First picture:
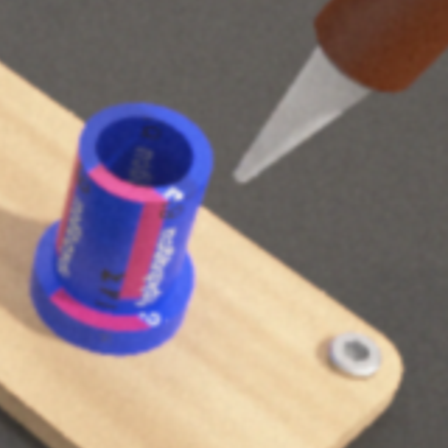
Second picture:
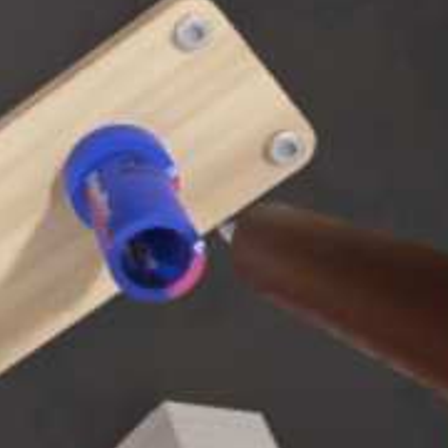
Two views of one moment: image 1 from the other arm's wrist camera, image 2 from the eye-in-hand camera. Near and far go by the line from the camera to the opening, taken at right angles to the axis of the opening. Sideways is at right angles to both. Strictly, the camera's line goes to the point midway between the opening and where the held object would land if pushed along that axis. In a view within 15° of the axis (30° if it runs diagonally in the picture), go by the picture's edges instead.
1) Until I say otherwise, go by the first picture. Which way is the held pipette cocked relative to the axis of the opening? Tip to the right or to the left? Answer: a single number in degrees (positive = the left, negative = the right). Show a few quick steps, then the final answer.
Tip at x=239, y=177
20 mm back along its center line: x=359, y=53
If it were straight, that would be at x=281, y=46
The difference has a component of 78.7 px to the right
At about 10.64 px/mm, that's 78.7 / 10.64 = 7.4 mm
Its back end leans asin(7.4 / 20) = 22° that way, so its tip points to the left
Answer: 22
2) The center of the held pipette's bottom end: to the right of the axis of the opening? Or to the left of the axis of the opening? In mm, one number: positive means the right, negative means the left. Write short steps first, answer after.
Tip at x=239, y=177, opening at x=144, y=151
Gap along the axis ≈ 4.4 mm
Pushed straight in, it lands at x=231, y=203
Its miss has a component of 97.8 px to the right
Scale that way ≈ 9.58 px/mm
Offset = 97.8 / 9.58 = 10.2 mm
Answer: 10.2
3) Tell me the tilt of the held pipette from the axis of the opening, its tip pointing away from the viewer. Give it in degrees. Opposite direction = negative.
-11
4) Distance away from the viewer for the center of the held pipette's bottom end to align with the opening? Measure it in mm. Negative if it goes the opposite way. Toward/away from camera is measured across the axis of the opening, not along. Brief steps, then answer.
The first picture: tip at x=239, y=177, opening at x=144, y=151
The second picture: tip at x=223, y=228, opening at x=156, y=258
Let g be the gap along the axis, d the offset away from the first picture's camera, and s the offset to the right in the first picture
s ≈ 10.2 mm
In the first picture it looks -0.2 mm out along the axis: 0.68 g + 0.73 d - 0.02 s = -0.2
In the second picture it looks -0.5 mm out along the axis: 0.58 g - 0.61 d - 0.54 s = -0.5
Solving: g = 4.4 mm, d = -4.1 mm
Answer: 4.1
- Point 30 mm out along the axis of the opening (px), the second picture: x=221, y=400
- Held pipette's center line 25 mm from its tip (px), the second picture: x=290, y=256
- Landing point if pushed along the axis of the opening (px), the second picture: x=213, y=211
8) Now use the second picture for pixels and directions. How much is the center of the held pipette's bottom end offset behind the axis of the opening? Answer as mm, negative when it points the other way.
-3.1
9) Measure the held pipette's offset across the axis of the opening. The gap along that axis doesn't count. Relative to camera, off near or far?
Near
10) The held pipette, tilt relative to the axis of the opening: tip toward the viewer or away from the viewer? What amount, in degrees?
Away, 22°
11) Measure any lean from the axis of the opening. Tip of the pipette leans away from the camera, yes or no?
Yes
